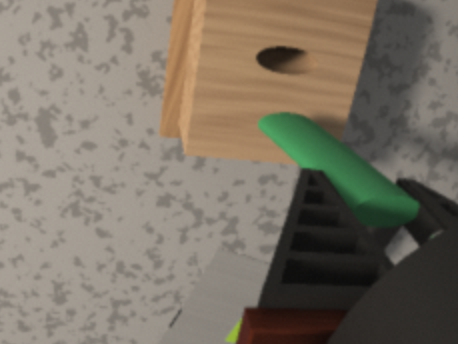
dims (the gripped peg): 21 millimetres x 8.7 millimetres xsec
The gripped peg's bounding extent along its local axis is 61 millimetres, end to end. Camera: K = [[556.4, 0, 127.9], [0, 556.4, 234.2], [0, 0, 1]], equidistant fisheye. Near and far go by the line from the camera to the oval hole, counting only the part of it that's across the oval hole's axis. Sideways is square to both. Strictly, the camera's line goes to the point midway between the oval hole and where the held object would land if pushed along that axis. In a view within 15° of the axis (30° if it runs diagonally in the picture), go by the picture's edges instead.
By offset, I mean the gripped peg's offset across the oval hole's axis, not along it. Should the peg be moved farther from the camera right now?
No
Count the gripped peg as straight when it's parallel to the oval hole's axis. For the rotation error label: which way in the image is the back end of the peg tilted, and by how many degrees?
Right, 12°
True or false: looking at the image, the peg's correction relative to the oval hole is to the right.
True
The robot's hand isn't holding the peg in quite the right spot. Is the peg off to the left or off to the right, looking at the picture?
It's off to the left.
